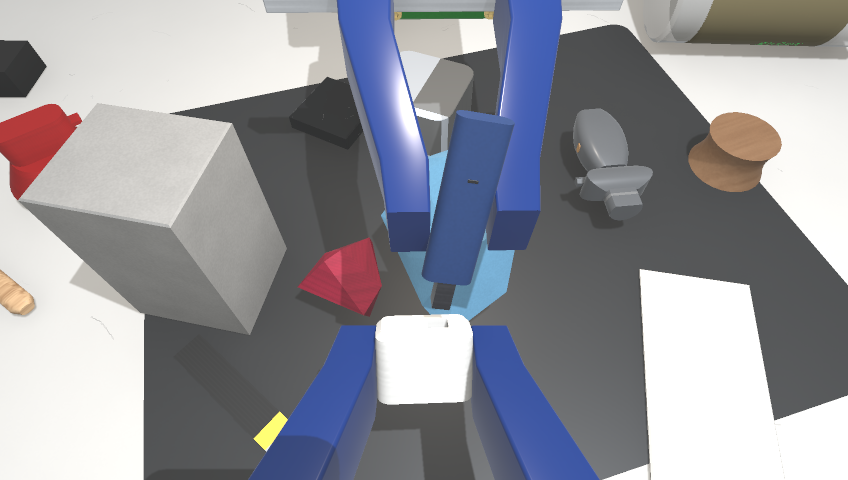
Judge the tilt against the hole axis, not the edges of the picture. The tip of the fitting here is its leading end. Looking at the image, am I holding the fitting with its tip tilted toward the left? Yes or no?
Yes
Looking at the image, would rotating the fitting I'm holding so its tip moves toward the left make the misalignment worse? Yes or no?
Yes
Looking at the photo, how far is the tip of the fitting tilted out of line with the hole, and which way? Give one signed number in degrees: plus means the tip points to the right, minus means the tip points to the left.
-11°
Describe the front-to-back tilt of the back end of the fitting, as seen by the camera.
Leaning toward the camera
